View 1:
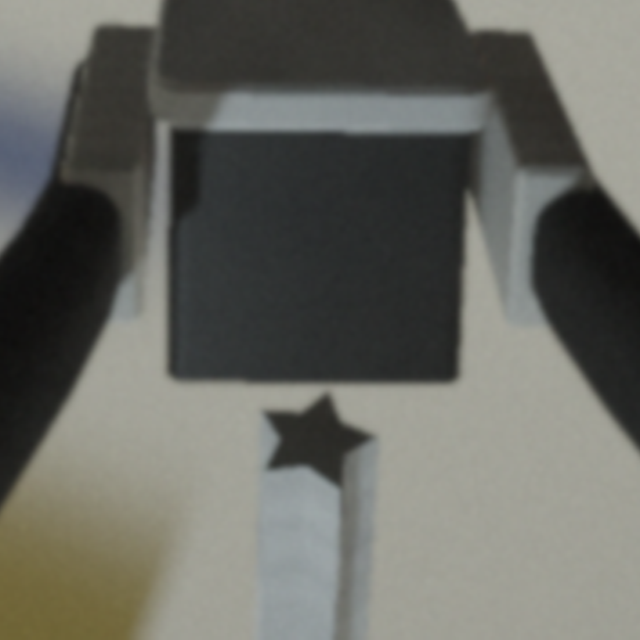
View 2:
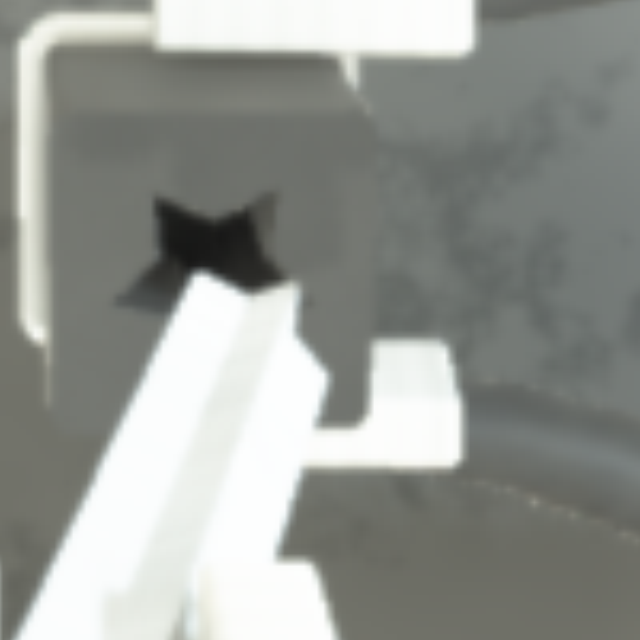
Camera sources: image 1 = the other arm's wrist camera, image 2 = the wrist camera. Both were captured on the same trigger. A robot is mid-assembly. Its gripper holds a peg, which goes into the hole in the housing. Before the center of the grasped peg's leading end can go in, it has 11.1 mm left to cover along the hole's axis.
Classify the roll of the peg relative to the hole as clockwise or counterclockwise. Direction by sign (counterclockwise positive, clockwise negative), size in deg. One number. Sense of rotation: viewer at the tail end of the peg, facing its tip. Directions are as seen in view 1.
-2
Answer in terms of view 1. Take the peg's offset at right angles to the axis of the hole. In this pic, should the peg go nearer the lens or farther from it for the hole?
Farther
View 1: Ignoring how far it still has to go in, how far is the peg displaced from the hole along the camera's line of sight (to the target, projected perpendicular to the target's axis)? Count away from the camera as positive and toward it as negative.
-1.0 mm
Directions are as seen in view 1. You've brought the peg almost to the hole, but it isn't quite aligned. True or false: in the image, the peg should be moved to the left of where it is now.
True
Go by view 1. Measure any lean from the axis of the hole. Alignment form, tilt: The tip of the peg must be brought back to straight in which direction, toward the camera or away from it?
The tip must be brought back 14° away from the camera.
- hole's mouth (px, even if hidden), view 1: [307, 307]
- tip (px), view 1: [314, 438]
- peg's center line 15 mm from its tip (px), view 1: [309, 566]
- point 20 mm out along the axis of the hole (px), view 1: [300, 527]
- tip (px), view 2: [245, 344]
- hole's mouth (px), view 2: [212, 275]
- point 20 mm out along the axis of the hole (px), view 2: [243, 382]
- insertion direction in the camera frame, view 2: [-0.03, -0.22, 0.98]
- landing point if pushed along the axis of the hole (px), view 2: [228, 287]
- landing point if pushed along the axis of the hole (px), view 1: [318, 314]
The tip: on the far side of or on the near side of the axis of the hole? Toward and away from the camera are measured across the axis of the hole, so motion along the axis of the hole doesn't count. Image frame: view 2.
far side
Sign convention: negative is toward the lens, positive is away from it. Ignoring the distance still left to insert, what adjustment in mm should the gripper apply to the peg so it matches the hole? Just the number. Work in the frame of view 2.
-1.1
